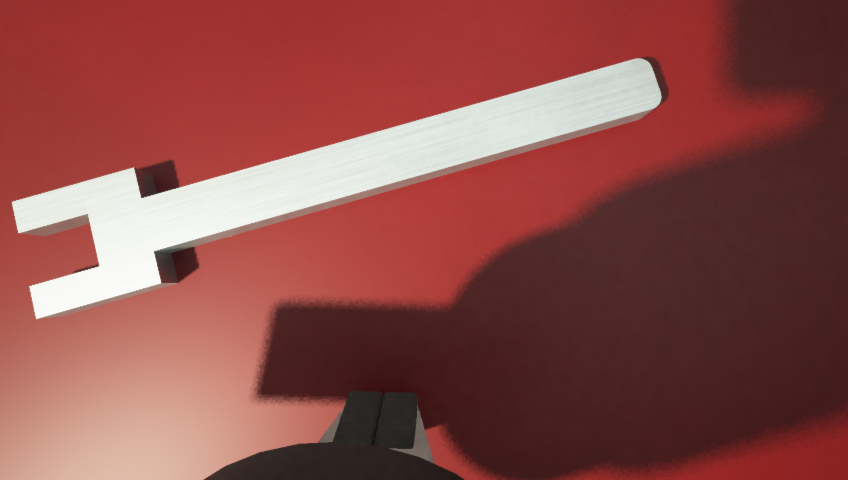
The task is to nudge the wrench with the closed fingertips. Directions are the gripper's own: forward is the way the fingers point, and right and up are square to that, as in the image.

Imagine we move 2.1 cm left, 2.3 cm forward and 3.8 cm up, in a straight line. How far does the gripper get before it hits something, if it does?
About 1.2 cm
